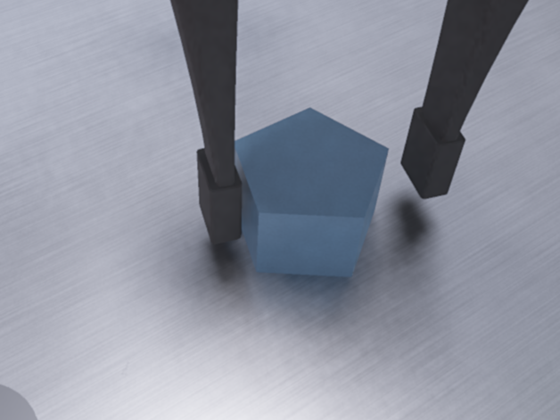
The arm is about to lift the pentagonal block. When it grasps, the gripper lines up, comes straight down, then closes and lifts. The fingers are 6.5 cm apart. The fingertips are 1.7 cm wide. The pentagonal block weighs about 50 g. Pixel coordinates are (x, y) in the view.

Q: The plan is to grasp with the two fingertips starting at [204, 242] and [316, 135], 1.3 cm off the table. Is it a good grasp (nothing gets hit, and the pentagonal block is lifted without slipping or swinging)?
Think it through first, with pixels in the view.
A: Way in: clear.
The fingers overlap it by 1.9 cm from their tips.
Width at the pads: 4.2 cm
Once gripped, the pads press on it about 20° from head-on.
Weight: about 50 g
Center of mass: [307, 194], 1.6 cm horizontally from the middle of where it's gripped
The pads can hold that.
Answer: Yes.
